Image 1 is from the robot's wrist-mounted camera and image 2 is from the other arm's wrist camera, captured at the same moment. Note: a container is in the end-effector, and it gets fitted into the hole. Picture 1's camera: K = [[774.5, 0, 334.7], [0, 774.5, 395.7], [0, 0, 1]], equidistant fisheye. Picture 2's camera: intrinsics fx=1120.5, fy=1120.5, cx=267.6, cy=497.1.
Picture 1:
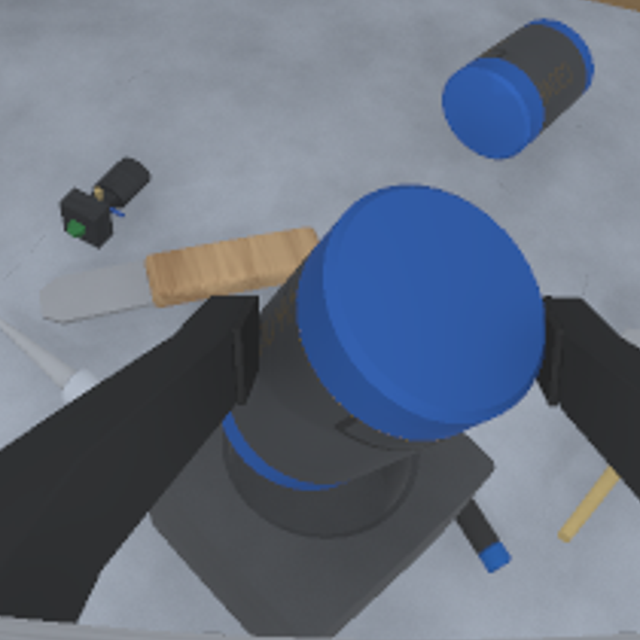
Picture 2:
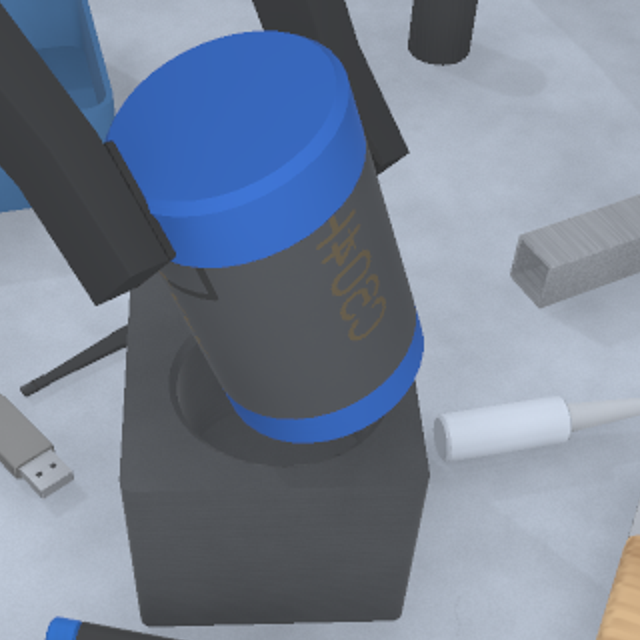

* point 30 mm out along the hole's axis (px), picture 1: (336, 394)
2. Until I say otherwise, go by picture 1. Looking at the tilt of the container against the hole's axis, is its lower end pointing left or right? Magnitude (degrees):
left, 17°
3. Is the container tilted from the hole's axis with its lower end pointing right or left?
left
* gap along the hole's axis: 8 mm
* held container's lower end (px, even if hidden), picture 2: (324, 362)
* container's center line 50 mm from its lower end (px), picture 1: (380, 344)
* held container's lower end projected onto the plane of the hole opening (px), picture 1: (300, 414)
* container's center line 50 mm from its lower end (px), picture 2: (265, 223)
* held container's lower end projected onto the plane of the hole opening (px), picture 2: (323, 383)
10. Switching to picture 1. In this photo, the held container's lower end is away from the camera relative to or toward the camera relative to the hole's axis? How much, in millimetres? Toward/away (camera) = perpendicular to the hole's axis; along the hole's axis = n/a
away, 7 mm
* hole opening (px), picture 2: (280, 380)
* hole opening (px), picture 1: (322, 443)
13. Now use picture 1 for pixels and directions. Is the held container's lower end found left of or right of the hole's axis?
left
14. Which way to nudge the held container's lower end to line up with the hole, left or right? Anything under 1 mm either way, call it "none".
right
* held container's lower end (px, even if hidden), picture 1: (302, 402)
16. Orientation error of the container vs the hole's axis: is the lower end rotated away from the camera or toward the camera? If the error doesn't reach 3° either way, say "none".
away
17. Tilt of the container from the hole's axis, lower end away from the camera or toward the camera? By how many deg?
away, 7°
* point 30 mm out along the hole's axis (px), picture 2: (282, 294)
